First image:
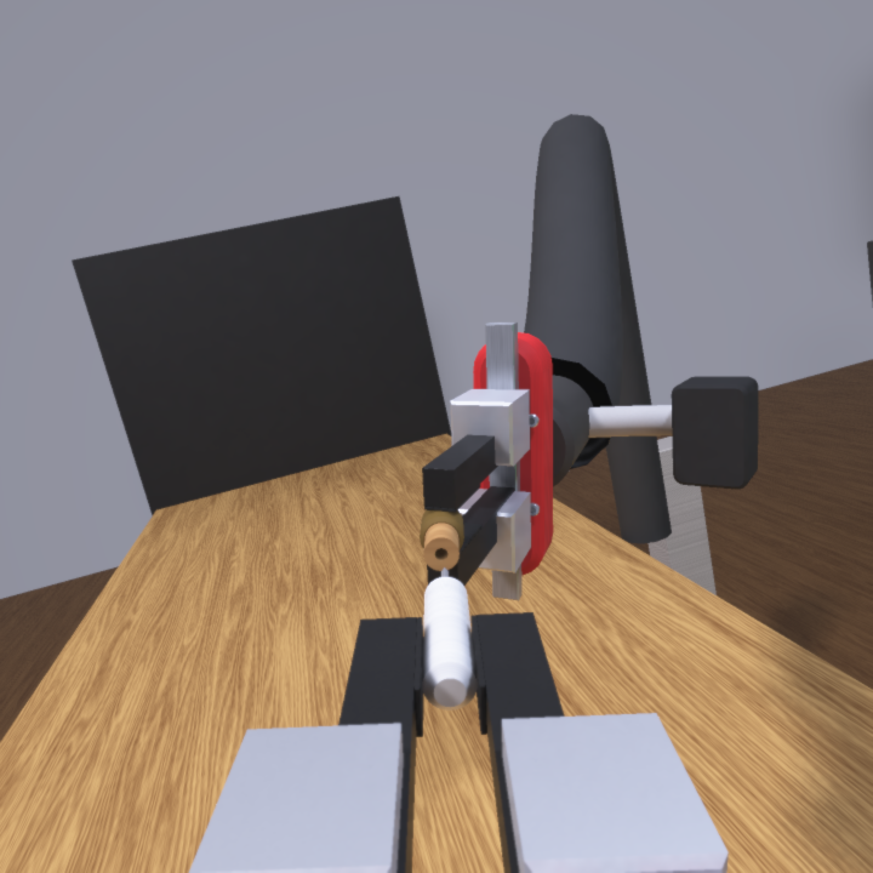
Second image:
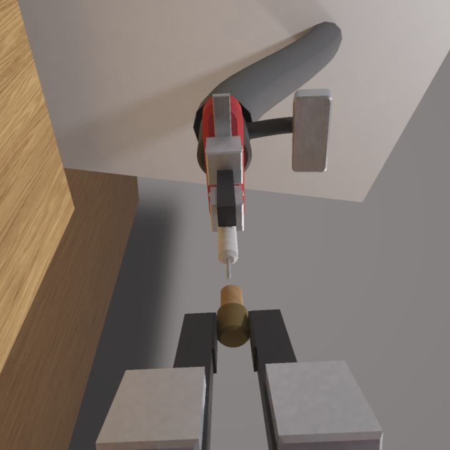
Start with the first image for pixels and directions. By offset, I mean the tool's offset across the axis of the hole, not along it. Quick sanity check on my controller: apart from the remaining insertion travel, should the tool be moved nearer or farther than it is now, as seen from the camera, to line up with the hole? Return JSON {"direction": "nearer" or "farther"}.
{"direction": "nearer"}
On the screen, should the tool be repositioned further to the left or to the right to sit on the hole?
It should be repositioned further to the left.
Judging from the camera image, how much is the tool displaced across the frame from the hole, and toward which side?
0.9 mm toward the right
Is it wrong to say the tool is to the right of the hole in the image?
No
